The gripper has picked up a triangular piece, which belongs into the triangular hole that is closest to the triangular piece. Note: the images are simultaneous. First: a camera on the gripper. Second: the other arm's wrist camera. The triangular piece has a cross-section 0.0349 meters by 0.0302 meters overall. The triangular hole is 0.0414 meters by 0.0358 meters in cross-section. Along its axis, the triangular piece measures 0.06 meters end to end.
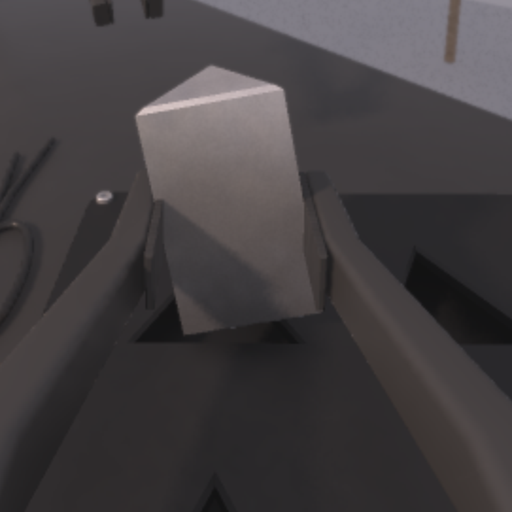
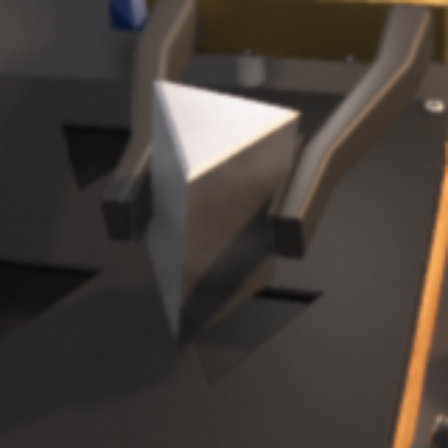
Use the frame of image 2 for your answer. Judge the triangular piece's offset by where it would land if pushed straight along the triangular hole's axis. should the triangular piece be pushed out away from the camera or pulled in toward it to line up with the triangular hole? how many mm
pulled in toward the camera, 6 mm
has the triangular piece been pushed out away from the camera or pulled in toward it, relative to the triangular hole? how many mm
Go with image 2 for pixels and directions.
pushed out away from the camera, 6 mm
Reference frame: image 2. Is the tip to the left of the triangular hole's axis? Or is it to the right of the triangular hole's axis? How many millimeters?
8 mm left
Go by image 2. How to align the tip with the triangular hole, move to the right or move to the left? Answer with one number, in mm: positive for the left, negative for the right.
-8
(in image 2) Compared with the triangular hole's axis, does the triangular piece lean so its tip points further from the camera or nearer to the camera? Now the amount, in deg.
7° further
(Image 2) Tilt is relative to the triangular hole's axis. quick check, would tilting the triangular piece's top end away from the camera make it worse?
no
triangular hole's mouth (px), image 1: [217, 304]
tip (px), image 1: [252, 299]
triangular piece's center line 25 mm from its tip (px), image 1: [234, 213]
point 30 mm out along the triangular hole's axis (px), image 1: [217, 204]
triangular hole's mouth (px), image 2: [232, 316]
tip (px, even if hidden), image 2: [199, 294]
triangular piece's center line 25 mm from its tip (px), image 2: [205, 228]
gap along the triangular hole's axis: 4 mm
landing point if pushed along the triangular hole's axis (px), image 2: [201, 305]
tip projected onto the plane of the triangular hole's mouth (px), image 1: [252, 312]
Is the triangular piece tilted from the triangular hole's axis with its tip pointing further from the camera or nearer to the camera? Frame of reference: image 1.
nearer
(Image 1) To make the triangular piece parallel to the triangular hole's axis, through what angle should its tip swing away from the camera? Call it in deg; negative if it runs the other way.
3
